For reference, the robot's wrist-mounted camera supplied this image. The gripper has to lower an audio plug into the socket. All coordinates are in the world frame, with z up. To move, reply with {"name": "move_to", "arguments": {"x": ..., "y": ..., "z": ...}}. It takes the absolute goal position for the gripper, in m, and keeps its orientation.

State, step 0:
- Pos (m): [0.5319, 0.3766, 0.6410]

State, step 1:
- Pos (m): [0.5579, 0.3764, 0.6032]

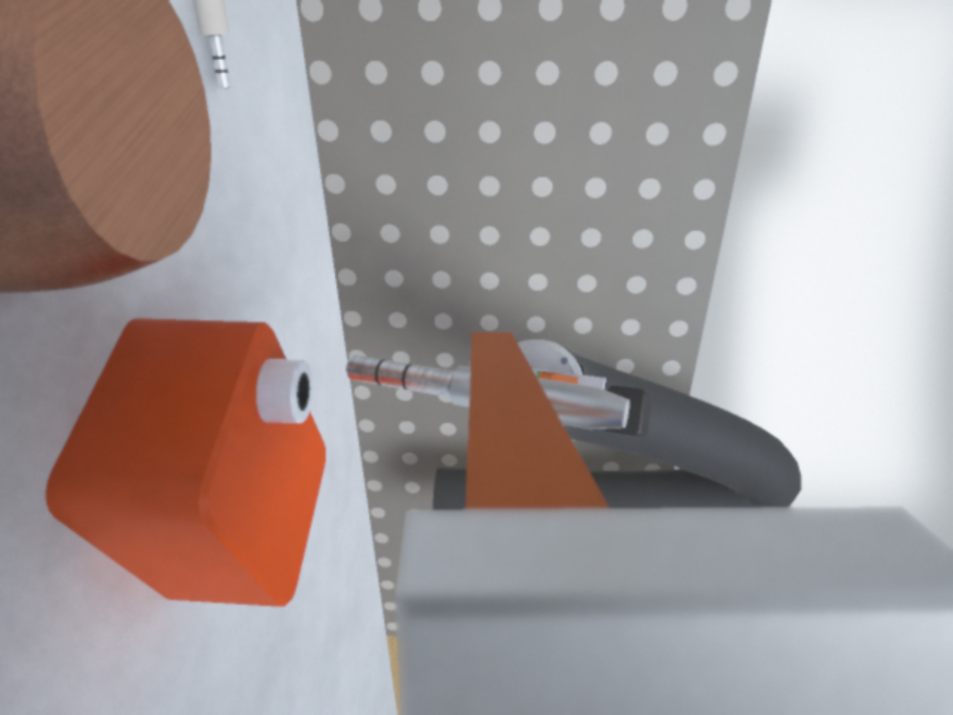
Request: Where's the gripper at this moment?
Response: [0.5579, 0.3764, 0.6032]
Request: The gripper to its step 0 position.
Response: {"name": "move_to", "arguments": {"x": 0.5319, "y": 0.3766, "z": 0.6410}}
